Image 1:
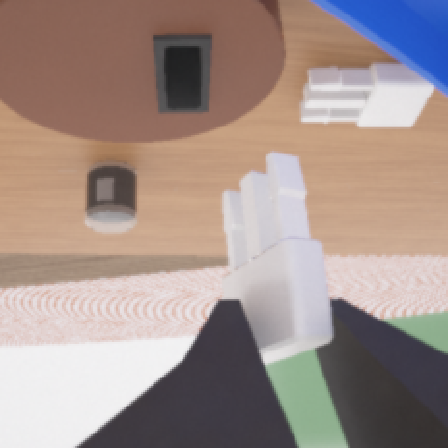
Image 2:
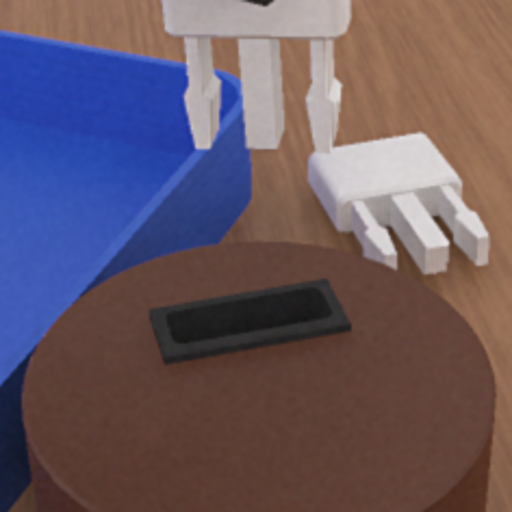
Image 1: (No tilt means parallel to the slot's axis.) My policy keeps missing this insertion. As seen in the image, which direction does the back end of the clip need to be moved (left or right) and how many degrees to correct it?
Left, 2 degrees
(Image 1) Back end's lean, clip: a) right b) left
a
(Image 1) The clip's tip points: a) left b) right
a
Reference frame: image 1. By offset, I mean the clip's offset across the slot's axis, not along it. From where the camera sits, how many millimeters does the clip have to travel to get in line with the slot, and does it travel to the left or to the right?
17.6 mm, to the left
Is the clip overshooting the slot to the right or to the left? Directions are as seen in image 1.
right
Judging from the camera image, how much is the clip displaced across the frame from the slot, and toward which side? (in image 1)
17.6 mm toward the right
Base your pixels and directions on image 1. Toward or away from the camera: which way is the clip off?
Away from the camera
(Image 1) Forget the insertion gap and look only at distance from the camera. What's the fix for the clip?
Move it toward the camera.
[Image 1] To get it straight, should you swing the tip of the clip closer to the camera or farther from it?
closer
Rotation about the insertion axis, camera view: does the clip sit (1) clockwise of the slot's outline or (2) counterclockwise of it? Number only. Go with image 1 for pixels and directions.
1
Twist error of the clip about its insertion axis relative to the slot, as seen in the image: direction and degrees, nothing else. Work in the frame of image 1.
clockwise 26°
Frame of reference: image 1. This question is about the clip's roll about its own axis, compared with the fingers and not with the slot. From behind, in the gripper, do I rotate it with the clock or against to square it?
against
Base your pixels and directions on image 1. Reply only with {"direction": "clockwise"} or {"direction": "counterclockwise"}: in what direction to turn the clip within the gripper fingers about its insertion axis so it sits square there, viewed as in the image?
{"direction": "counterclockwise"}
